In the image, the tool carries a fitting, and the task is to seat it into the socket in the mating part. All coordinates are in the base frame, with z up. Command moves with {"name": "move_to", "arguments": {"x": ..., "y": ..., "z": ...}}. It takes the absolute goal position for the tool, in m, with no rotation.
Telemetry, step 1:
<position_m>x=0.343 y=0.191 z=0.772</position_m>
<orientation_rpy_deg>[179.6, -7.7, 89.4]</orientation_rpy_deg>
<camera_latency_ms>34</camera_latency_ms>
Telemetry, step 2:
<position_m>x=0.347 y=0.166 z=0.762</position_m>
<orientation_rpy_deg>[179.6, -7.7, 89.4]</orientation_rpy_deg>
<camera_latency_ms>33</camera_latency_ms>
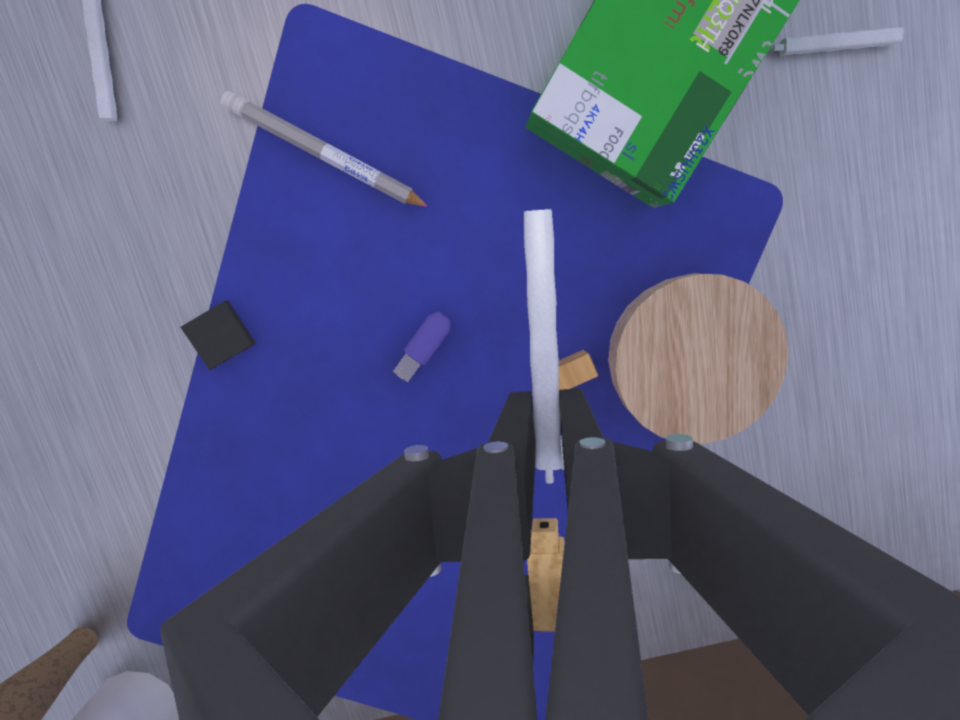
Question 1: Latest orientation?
[179.6, -7.7, 89.4]
